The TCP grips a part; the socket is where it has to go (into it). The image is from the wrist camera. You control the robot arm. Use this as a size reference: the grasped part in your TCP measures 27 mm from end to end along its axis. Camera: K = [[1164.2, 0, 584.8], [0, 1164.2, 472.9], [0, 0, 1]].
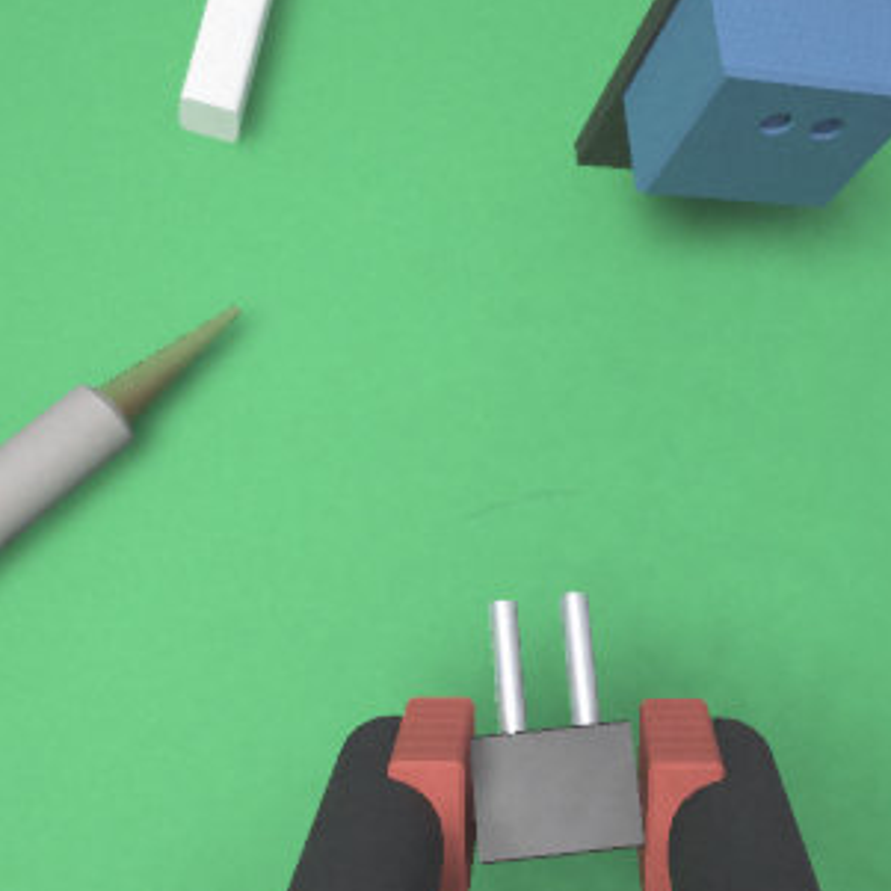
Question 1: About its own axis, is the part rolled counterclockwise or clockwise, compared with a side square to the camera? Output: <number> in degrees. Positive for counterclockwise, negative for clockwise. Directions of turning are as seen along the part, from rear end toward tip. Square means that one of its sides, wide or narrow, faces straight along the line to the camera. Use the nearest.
0
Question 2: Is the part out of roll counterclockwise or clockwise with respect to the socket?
Counterclockwise
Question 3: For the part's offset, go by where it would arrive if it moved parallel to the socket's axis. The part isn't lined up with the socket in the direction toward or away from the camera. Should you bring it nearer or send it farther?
Farther
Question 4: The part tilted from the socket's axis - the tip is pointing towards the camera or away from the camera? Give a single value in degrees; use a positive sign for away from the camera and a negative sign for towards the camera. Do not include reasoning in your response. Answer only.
0
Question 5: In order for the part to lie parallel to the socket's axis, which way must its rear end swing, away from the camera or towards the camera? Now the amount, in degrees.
0°
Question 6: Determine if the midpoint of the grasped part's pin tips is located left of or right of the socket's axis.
Left
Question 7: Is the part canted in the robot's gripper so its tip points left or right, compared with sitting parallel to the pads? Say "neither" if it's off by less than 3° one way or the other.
Left
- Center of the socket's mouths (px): (802, 126)
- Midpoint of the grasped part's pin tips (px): (538, 599)
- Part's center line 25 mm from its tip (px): (560, 830)
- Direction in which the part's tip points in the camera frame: [-0.11, -0.95, 0.28]
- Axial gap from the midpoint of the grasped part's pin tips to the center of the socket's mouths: 66 mm
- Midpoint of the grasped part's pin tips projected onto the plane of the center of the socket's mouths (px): (490, 95)
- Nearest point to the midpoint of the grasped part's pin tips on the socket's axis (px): (884, 583)
